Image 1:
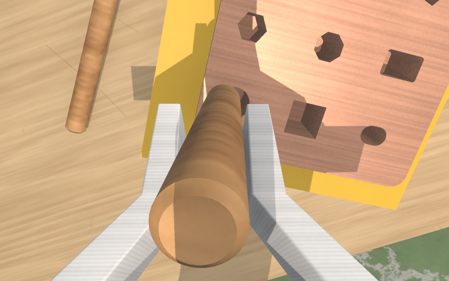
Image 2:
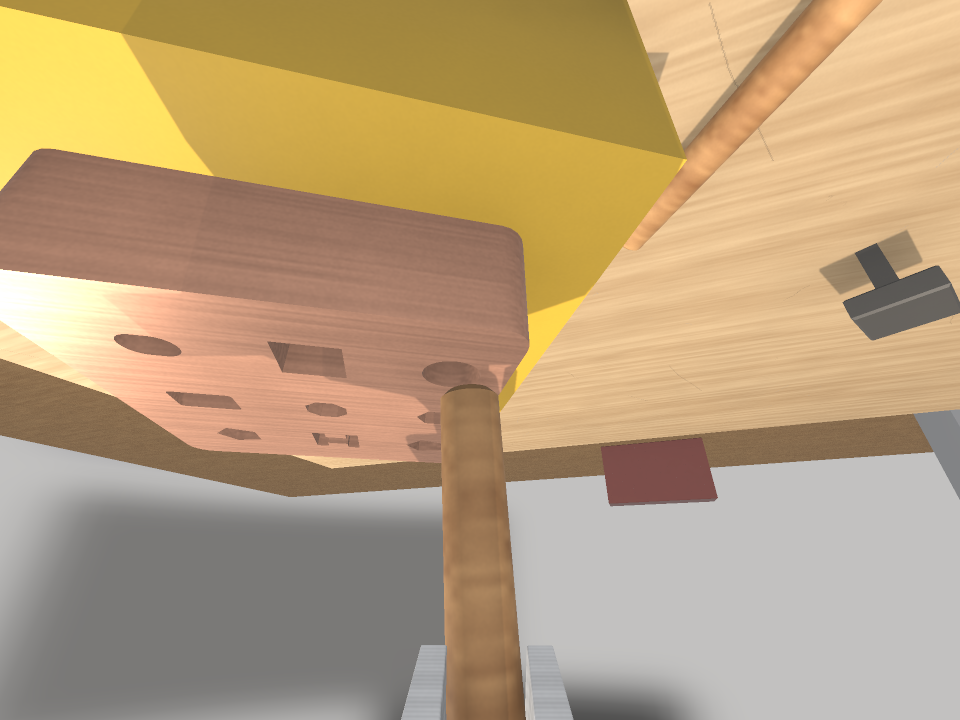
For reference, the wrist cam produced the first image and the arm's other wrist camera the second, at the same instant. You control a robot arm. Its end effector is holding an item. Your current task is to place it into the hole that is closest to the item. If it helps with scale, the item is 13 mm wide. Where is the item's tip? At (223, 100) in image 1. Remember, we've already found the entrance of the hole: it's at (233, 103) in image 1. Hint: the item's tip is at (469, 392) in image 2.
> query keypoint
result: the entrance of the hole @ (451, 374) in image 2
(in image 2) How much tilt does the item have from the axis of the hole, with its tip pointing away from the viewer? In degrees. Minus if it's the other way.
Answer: -3

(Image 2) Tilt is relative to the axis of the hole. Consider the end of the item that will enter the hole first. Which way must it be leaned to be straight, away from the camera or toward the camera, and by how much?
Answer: Away from the camera, 3°

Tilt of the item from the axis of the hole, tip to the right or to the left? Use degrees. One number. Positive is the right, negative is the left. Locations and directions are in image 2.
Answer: -4

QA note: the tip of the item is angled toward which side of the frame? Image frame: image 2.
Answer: Left

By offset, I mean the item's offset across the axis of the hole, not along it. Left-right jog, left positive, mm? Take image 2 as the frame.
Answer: 4.0 mm

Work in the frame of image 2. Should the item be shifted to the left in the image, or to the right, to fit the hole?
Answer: It should be shifted to the left.

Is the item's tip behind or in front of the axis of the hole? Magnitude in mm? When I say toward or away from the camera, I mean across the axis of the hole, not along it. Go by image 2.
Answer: 1.5 mm behind

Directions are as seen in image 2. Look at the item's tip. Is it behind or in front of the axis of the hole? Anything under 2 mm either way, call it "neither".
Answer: neither

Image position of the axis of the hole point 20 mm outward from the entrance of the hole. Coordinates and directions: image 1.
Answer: (236, 116)

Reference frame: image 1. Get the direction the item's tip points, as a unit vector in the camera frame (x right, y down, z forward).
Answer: [0.03, -0.29, 0.96]

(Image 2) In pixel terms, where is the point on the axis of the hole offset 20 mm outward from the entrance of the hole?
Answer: (448, 464)

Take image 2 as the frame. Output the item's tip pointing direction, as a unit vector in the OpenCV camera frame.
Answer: [-0.06, -0.90, 0.43]

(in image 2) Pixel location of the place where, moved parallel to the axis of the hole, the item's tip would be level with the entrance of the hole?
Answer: (469, 378)

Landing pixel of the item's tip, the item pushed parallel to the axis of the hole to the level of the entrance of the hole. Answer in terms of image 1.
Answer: (223, 98)

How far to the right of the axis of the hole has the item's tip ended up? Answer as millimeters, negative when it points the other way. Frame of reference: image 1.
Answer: -3.9

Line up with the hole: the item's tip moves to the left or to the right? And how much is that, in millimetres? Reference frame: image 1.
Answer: 3.9 mm right
